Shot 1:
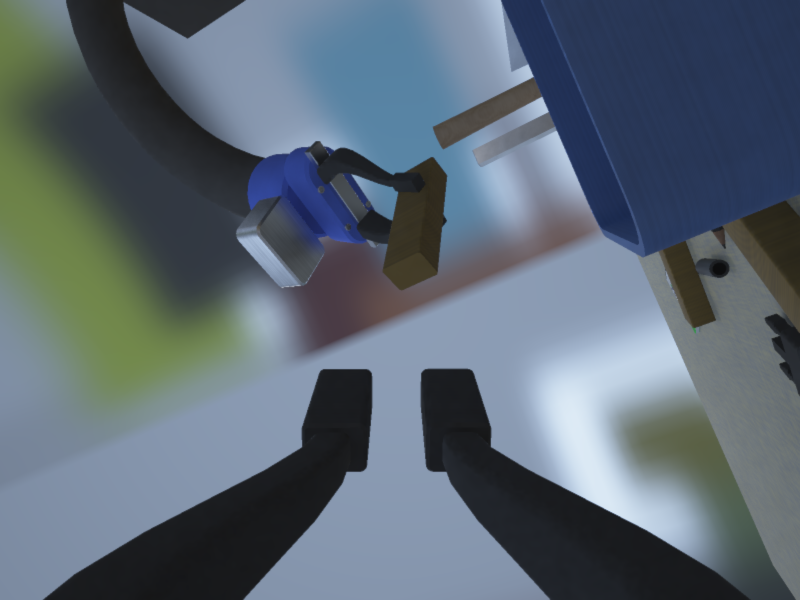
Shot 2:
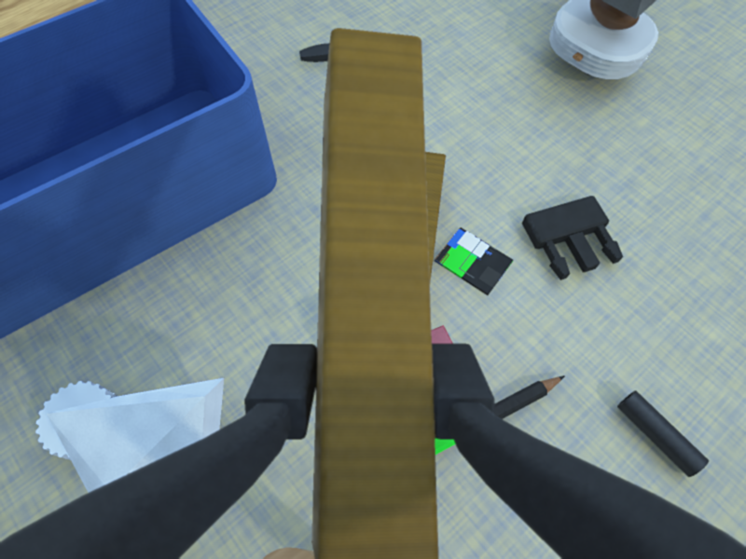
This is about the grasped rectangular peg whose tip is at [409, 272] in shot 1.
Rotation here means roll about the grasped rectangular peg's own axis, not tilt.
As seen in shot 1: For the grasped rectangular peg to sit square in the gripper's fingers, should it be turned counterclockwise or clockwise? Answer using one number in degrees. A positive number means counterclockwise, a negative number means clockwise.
-8

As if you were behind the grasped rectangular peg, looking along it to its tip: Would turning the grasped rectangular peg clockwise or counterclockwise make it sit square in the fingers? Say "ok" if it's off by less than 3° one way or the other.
Counterclockwise

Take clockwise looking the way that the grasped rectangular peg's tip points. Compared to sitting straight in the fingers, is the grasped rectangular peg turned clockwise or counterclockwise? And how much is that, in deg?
8° clockwise

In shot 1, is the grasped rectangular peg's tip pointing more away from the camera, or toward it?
Toward
